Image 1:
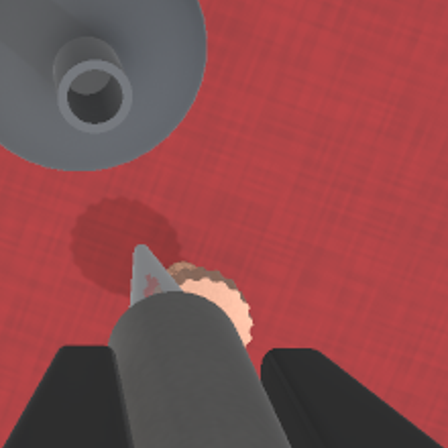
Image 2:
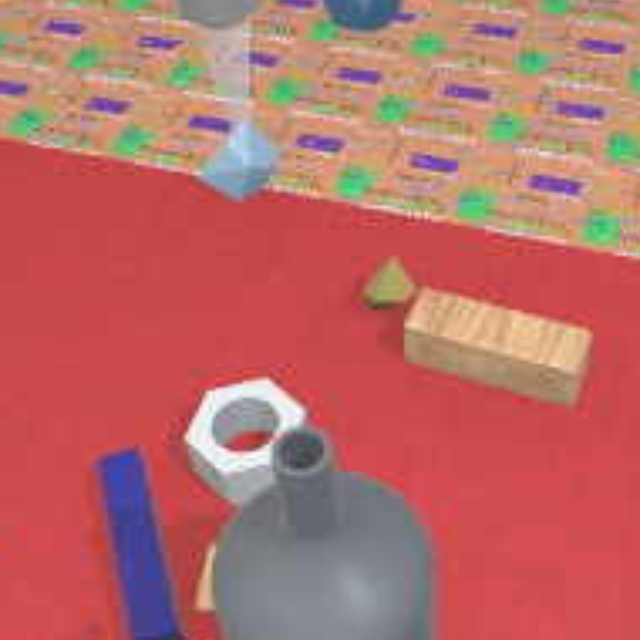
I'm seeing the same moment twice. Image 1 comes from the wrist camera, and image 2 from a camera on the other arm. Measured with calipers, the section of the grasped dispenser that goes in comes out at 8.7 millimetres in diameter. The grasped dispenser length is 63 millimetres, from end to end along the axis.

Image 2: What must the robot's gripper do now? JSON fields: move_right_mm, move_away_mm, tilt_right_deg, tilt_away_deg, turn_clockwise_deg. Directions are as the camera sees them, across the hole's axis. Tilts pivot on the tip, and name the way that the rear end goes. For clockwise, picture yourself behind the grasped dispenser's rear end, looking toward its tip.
{"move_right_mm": 0.2, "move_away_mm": -0.4, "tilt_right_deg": 0, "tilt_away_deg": 0, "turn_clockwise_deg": 0}
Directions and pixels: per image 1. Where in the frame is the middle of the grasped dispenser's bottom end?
[141, 251]
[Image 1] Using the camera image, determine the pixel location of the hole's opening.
[94, 96]
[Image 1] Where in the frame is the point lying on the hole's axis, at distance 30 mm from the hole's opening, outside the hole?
[106, 135]
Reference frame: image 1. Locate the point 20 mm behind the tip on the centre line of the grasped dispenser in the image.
[163, 320]
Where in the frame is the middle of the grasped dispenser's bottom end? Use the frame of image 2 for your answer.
[245, 151]
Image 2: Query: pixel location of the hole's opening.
[301, 450]
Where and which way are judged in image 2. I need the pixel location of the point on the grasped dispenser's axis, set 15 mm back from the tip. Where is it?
[232, 76]
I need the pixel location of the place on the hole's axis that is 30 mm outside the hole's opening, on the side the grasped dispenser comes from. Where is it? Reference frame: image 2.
[286, 367]
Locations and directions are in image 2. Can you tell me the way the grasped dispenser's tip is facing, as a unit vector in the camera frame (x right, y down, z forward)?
[0.03, 0.66, 0.75]
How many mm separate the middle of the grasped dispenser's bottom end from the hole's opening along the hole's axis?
86.8 mm
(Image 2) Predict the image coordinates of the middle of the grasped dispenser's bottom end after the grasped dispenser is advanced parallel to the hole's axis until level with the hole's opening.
[300, 449]
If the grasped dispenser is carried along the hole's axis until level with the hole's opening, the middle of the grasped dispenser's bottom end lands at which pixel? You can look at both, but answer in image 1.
[93, 95]
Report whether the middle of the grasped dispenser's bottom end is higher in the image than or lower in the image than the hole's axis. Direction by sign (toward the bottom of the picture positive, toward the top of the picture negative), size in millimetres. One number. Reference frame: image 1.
-0.3
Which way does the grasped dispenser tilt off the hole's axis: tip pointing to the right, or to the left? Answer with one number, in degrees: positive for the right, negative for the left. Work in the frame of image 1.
0
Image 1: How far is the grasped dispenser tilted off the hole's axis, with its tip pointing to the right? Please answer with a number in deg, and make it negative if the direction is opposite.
0
